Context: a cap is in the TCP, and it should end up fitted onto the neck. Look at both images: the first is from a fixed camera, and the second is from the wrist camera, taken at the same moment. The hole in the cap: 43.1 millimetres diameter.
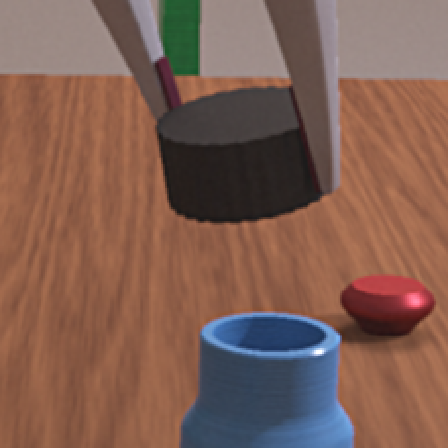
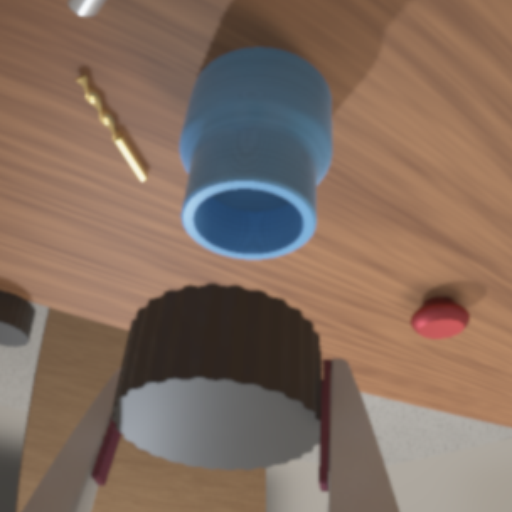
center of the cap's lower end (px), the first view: x=250, y=191
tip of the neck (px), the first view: x=269, y=333
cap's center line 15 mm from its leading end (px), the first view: x=243, y=141
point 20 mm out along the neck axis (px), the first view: x=271, y=268
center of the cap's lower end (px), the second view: x=224, y=347
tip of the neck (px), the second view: x=248, y=224
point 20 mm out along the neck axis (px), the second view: x=243, y=280
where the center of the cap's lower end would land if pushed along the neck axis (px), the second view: x=238, y=201
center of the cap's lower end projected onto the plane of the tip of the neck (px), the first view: x=246, y=342
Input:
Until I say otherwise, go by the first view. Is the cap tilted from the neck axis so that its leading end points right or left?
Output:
right
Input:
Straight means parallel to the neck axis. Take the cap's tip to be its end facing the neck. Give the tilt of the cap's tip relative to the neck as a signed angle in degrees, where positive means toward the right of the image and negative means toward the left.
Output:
+9°
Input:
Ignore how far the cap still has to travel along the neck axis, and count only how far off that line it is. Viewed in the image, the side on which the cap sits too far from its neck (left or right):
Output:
Left
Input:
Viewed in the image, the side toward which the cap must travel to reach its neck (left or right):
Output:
Right
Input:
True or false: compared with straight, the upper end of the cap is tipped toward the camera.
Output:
True
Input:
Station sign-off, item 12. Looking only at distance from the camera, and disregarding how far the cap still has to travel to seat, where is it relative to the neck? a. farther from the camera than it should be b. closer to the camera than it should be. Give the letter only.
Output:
b
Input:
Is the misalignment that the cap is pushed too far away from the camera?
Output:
No
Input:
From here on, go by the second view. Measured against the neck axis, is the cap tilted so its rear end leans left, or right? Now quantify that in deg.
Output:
left, 1°
